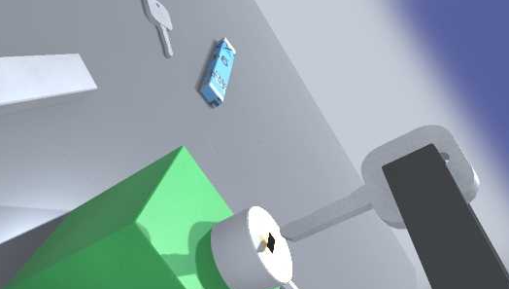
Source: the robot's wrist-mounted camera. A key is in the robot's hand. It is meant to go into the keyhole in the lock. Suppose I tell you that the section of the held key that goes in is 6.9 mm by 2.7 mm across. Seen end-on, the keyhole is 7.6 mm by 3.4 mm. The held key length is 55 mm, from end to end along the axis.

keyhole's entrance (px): (271, 242)
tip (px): (282, 234)
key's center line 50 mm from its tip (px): (443, 162)
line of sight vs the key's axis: 69°
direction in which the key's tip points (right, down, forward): [-0.77, 0.48, 0.41]
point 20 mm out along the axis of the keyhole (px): (328, 217)
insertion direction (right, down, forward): [-0.77, 0.48, 0.41]
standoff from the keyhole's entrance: 4.5 mm
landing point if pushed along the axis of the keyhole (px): (269, 239)

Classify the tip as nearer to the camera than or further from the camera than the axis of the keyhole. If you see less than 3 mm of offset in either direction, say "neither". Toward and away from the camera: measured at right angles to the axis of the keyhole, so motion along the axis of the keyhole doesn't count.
neither

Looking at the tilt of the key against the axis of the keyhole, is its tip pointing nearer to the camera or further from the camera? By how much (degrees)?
0°

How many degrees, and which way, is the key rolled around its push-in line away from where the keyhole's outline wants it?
24° counterclockwise.

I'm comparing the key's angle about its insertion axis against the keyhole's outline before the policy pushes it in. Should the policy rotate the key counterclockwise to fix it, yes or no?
No.
